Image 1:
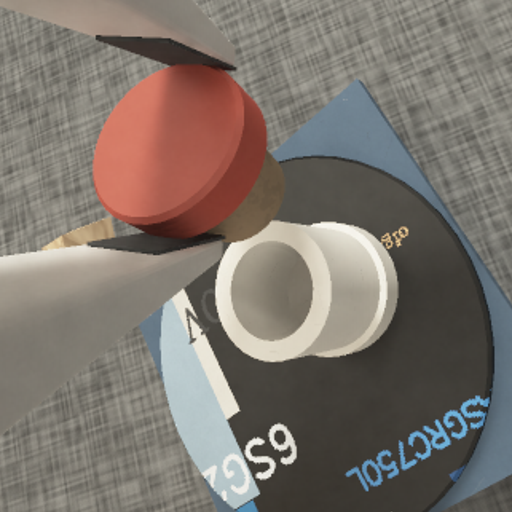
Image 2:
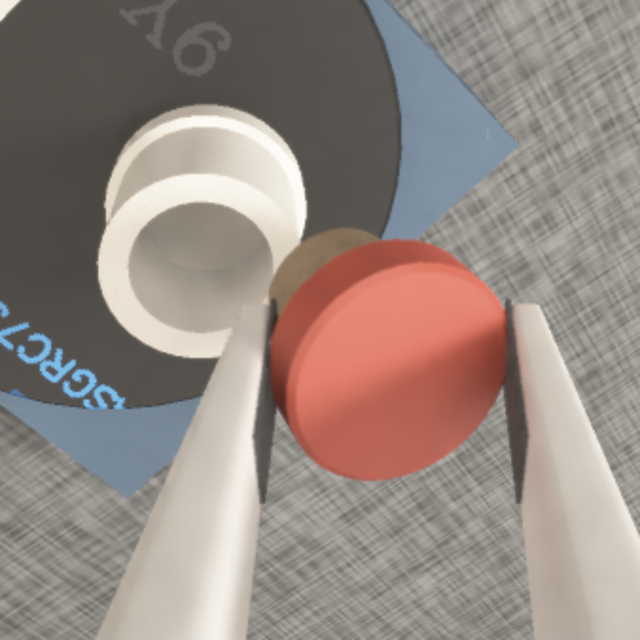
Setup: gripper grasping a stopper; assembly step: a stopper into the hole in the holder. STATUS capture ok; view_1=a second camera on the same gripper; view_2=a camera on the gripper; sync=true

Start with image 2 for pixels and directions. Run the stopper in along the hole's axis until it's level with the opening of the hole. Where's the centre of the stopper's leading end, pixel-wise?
(328, 255)
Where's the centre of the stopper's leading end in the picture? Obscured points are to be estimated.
(335, 293)
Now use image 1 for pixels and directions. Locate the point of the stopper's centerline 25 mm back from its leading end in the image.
(168, 142)
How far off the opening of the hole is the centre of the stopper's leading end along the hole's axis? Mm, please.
15.1 mm
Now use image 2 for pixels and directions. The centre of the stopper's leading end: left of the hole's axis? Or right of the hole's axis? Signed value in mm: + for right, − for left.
21.3
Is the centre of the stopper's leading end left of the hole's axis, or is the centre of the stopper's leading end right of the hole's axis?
right
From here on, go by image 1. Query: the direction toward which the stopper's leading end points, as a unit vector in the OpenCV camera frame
[0.37, 0.36, 0.86]
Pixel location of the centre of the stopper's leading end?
(240, 195)
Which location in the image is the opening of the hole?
(270, 290)
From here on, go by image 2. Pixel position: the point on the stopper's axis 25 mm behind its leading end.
(400, 371)
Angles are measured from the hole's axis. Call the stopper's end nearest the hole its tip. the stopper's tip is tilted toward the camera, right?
yes
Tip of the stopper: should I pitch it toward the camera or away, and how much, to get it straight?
Away, 1.8°
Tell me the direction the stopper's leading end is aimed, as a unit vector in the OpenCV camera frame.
[-0.40, -0.35, 0.85]
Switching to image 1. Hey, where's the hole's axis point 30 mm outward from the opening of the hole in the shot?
(182, 293)
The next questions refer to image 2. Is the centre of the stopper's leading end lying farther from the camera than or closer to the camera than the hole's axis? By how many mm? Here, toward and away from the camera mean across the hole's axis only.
closer, 1.3 mm
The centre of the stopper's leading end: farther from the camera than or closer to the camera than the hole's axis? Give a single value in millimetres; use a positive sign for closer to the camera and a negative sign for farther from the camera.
1.3
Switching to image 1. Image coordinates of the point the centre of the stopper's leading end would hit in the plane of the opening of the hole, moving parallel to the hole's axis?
(278, 203)
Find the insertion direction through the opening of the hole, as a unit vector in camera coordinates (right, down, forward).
[0.46, 0.09, 0.88]
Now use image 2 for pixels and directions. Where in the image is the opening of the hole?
(201, 268)
